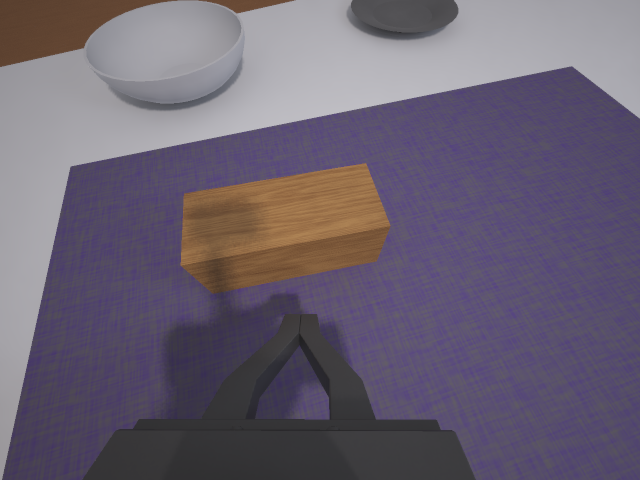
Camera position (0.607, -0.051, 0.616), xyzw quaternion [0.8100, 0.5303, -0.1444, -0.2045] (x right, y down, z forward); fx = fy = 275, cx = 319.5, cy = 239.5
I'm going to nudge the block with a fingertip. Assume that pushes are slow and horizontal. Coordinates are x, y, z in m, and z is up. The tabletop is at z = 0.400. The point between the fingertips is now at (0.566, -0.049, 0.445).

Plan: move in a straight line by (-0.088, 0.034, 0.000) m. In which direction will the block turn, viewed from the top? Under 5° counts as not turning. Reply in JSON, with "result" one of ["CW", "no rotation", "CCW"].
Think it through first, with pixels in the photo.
The push goes from (301, 320) to (300, 197).
In the photo, it goes mostly up.
The center of mass is at (287, 230). Projected to the push's height, it's at (285, 218).
The push's line passes right of the center of mass.
Pushing up, right of the center of mass, turns it counterclockwise.
Answer: {"result": "CCW"}
